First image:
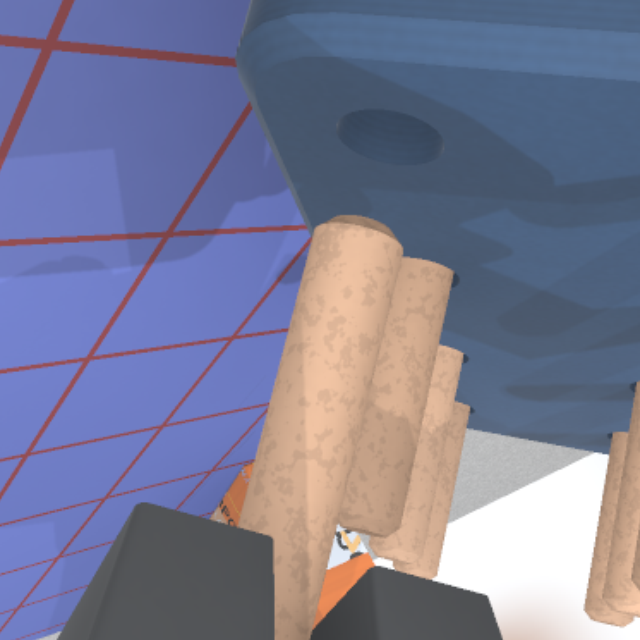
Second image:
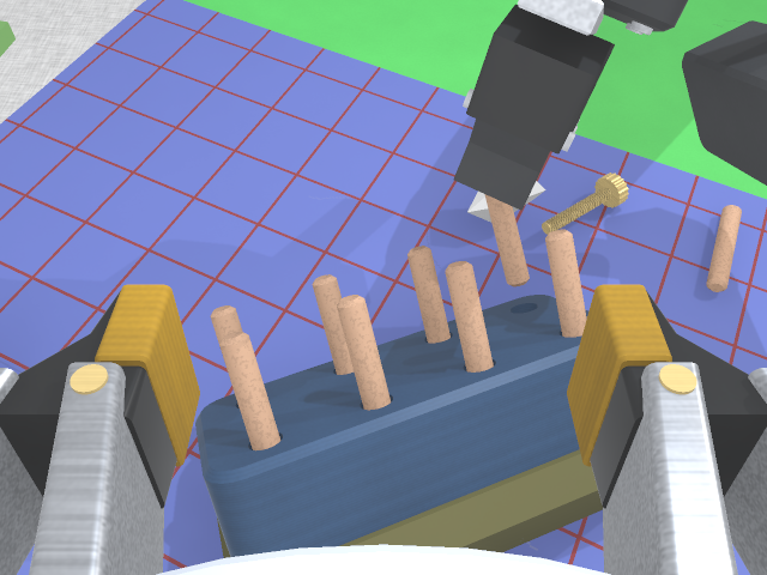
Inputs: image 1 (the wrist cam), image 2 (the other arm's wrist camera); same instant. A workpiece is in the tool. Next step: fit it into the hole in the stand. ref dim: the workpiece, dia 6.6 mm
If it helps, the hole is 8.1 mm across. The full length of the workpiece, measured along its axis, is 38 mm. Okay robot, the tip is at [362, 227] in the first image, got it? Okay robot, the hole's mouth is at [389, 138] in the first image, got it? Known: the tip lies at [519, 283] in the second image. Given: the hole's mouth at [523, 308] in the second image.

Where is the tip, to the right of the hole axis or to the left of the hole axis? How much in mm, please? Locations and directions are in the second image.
0.0 mm
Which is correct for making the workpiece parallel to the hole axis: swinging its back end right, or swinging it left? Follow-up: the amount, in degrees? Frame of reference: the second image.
right, 3 deg
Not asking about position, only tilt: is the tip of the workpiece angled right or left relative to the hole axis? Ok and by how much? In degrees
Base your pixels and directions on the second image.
right, 3 deg
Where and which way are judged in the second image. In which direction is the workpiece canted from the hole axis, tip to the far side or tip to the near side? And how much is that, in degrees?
0 deg
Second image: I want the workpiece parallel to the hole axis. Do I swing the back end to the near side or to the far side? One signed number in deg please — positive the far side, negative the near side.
0
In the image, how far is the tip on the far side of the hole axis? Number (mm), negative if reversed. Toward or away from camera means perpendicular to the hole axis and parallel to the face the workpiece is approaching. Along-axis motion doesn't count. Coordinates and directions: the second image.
0.5
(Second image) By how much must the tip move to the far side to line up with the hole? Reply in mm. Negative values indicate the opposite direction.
-0.5
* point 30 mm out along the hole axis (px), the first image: [296, 540]
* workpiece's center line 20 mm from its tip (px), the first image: [294, 499]
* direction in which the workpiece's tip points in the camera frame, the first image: [0.25, -0.95, 0.17]
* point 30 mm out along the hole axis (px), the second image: [504, 207]
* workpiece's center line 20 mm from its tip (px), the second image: [502, 217]
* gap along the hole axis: 7.3 mm
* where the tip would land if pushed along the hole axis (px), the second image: [523, 307]
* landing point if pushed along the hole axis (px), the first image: [383, 136]
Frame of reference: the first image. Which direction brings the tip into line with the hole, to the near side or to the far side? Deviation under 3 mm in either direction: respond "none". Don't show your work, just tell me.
none
